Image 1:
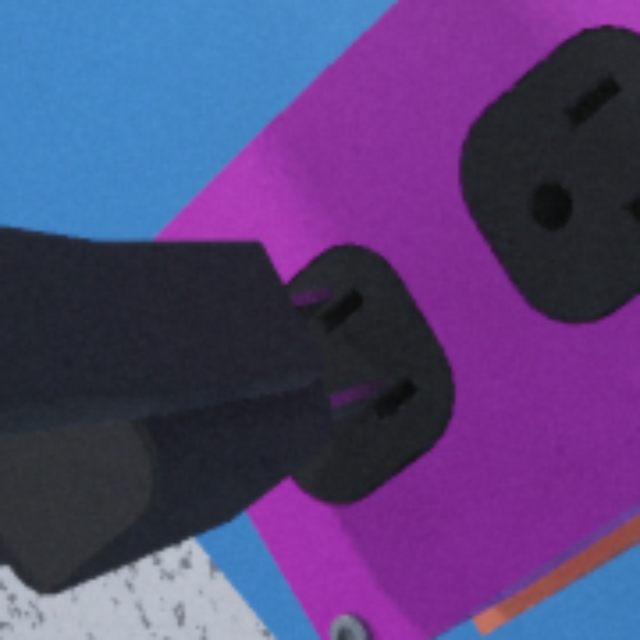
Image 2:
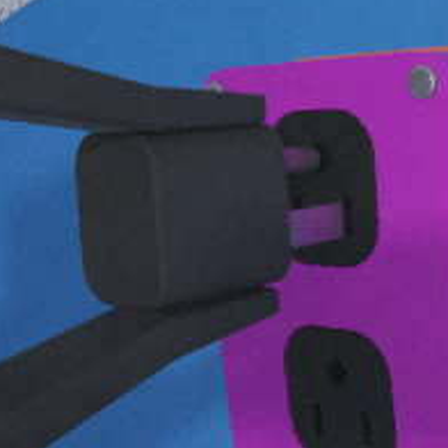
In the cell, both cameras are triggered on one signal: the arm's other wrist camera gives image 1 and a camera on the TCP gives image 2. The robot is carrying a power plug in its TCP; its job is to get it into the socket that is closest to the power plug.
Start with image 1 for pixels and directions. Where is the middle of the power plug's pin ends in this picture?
[318, 371]

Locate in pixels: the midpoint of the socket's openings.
[340, 377]

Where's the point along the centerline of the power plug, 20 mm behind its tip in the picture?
[212, 404]

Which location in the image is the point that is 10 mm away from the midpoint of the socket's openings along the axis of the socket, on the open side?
[289, 390]

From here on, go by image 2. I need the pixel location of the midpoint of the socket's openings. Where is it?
[319, 188]

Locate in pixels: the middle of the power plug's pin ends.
[314, 190]

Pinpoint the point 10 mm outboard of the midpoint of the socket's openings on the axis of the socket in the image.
[284, 194]

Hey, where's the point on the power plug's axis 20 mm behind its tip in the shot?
[236, 202]

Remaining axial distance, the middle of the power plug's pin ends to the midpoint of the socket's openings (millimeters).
3.3 mm

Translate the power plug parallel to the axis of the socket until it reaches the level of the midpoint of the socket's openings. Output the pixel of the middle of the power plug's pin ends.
[325, 188]

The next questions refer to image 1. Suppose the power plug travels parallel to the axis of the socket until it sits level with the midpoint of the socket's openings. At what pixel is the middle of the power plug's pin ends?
[334, 367]

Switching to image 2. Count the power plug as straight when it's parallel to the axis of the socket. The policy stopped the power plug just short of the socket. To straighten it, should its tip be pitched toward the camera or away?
Its tip should be pitched away from the camera.

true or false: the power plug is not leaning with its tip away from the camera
true

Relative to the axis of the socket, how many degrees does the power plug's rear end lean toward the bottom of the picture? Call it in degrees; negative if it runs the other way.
-0.5

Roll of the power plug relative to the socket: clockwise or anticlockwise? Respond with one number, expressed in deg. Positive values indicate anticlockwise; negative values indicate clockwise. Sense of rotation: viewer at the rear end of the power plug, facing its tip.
-0.7

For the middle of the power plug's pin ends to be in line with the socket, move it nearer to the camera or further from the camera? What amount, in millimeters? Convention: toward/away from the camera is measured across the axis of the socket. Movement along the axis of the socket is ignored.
1.4 mm further

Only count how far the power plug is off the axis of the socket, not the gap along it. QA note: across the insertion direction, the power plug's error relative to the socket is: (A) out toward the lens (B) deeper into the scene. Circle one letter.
A
